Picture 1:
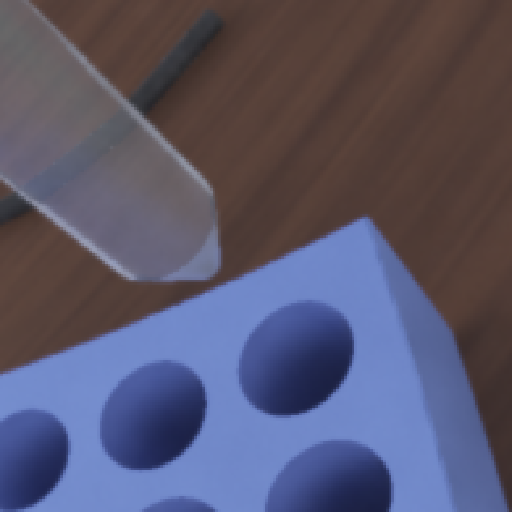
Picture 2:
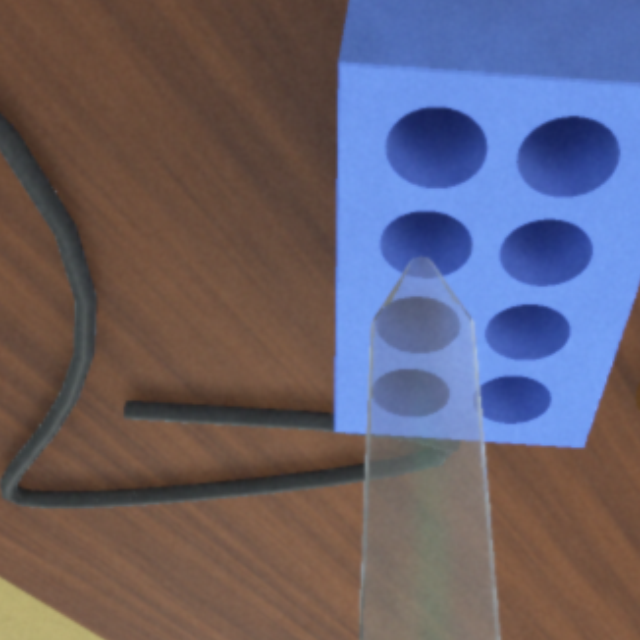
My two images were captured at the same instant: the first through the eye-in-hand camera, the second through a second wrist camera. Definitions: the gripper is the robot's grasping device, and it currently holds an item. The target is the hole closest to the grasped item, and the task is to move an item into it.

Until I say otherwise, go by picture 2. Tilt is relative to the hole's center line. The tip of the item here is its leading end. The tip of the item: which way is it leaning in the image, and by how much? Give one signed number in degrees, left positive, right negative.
2°
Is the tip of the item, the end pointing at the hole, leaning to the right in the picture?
No
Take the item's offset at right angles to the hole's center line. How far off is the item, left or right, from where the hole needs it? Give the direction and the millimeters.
2.1 mm left
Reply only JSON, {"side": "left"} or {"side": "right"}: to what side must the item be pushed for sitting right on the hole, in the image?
{"side": "right"}
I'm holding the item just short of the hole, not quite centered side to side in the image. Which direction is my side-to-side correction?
Rightward.
